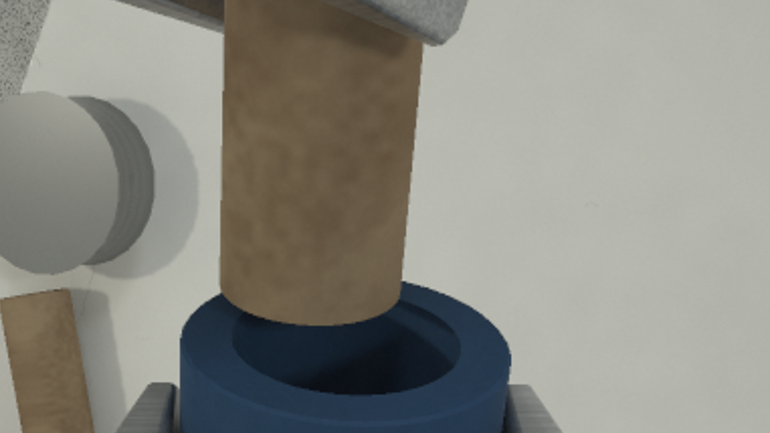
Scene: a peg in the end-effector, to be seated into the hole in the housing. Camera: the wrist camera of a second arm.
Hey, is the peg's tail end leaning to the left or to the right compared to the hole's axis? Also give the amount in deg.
0 degrees
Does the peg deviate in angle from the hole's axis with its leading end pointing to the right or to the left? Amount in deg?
0 degrees
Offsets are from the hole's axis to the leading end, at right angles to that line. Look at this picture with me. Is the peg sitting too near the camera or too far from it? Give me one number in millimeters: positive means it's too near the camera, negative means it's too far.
-8.7 mm
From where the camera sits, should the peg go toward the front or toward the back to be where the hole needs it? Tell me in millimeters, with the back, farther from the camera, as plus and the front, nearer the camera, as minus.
-8.7 mm
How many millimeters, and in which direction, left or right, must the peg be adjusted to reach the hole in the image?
4.4 mm, right
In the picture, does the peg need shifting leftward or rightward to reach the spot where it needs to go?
It needs shifting rightward.
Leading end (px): (309, 285)
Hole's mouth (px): (345, 338)
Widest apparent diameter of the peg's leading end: 180 px
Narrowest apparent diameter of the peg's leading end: 75 px
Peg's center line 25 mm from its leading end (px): (321, 71)
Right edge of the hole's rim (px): (460, 345)
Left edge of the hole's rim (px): (231, 331)
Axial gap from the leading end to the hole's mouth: 2.2 mm
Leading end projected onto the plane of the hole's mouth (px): (309, 302)
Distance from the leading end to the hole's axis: 9.8 mm
